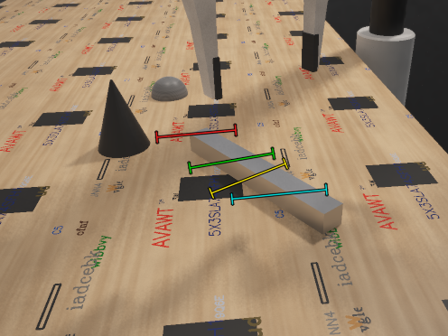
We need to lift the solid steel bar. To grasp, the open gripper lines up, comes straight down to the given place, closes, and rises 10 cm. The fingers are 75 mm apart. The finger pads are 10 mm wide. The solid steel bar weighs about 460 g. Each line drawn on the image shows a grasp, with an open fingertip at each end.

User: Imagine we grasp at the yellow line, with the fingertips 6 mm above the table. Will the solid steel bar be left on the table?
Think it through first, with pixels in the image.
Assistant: Open fingertips: (211, 193) and (285, 163)
Way in: clear.
The fingers overlap it by 12 mm from their tips.
Width at the pads: 19 mm
Once gripped, the pads press on it head-on.
Weight: about 460 g
Center of mass: (256, 173), 1 mm horizontally from the middle of where it's gripped
The pads can hold that.
Answer: No.
